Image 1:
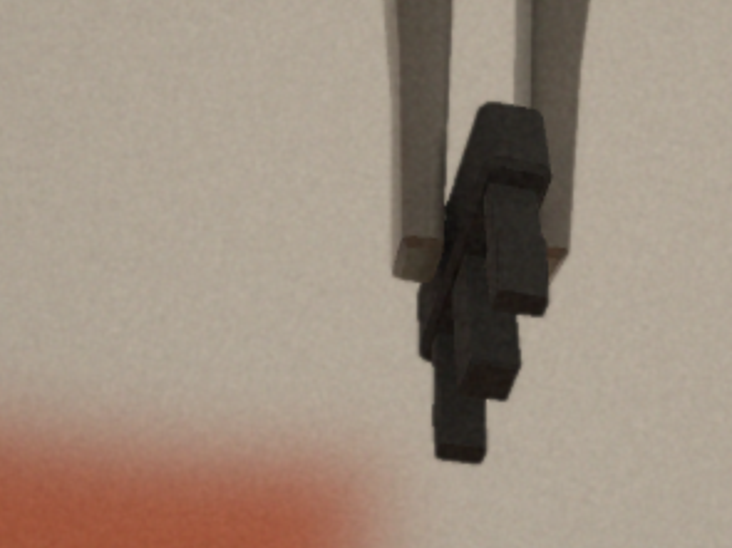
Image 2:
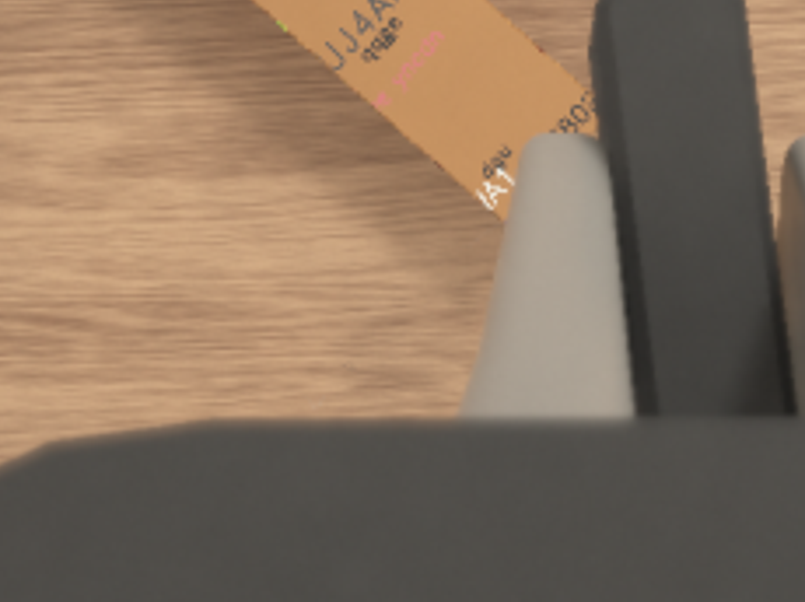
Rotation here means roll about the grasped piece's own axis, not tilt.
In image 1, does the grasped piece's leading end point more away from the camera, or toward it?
Toward

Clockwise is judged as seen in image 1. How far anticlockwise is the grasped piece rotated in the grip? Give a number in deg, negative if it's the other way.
-7
